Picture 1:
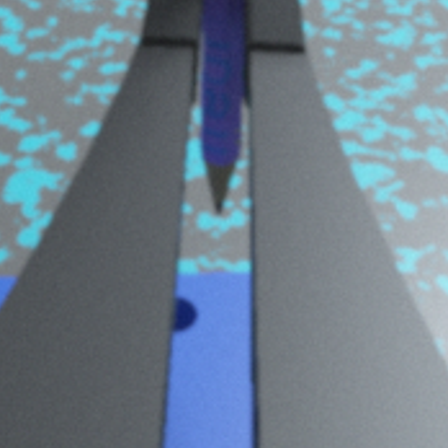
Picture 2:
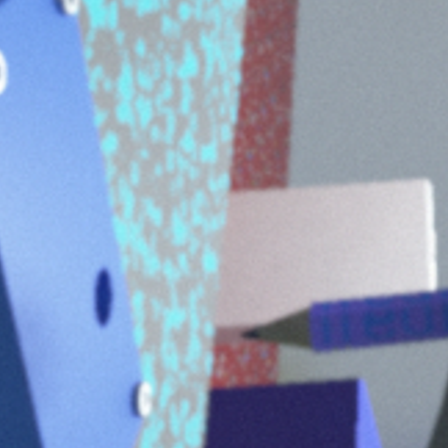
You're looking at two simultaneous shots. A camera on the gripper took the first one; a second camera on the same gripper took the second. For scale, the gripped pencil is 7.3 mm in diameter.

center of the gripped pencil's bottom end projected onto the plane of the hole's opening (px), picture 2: x=107, y=344
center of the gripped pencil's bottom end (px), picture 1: x=218, y=214
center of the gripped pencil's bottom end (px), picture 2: x=241, y=335
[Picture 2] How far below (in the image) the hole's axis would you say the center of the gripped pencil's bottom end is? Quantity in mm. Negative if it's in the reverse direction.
6.6
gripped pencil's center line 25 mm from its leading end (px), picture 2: x=414, y=317
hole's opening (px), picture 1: x=172, y=313
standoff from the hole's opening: 19.1 mm
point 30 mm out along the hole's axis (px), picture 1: x=178, y=145
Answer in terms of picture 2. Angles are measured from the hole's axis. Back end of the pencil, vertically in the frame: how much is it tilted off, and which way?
1.9°, up
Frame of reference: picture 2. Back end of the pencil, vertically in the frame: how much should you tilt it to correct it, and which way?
1.9°, down
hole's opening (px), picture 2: x=103, y=297
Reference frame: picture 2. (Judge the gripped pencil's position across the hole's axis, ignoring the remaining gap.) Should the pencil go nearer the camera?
Yes
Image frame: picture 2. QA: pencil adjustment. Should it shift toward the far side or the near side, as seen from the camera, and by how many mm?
Near side, 2.2 mm
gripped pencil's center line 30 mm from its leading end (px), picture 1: x=223, y=35
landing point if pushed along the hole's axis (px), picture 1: x=214, y=320
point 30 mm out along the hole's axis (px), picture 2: x=313, y=282
